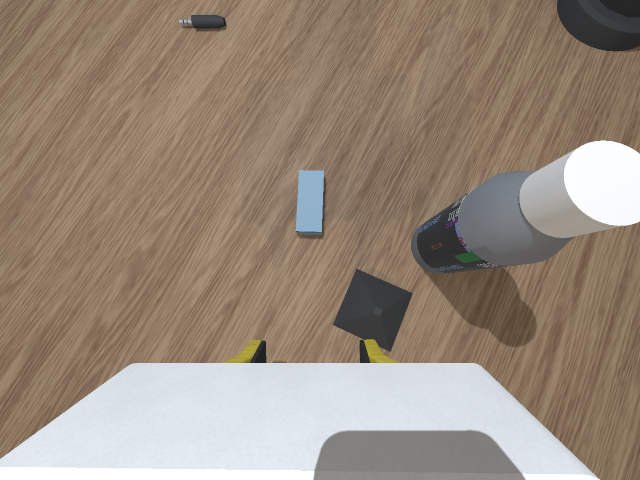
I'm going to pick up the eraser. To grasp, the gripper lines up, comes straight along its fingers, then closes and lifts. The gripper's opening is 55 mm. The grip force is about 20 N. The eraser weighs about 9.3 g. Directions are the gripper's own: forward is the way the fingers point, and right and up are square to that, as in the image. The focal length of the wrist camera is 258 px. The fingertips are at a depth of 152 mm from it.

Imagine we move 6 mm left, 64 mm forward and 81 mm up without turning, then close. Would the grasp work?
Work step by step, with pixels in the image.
Open fingertips: [273, 216] and [341, 214]
Their height above the table: 5 mm
Way in: clear.
The fingers overlap it by 8 mm from their tips.
Width at the pads: 20 mm
Once gripped, the pads press on it head-on.
Weight: about 9.3 g
Center of mass: [310, 202]
The pads can hold that.
Answer: Yes

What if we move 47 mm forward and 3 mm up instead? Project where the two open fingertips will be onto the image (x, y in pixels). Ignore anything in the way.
[280, 316] and [351, 316]

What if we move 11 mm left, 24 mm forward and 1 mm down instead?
[259, 335] and [339, 335]

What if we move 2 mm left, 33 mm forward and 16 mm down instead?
[275, 350] and [351, 350]

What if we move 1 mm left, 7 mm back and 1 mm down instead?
[261, 360] and [358, 360]

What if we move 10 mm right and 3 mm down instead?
[283, 356] and [377, 356]
